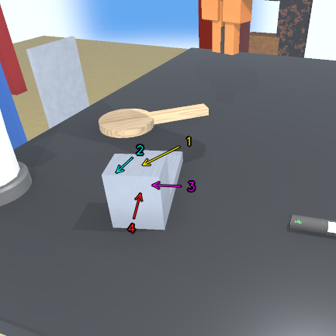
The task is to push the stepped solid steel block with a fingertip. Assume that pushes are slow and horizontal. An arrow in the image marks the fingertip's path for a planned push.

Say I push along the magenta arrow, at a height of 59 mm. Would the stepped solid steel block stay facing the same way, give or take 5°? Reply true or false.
false
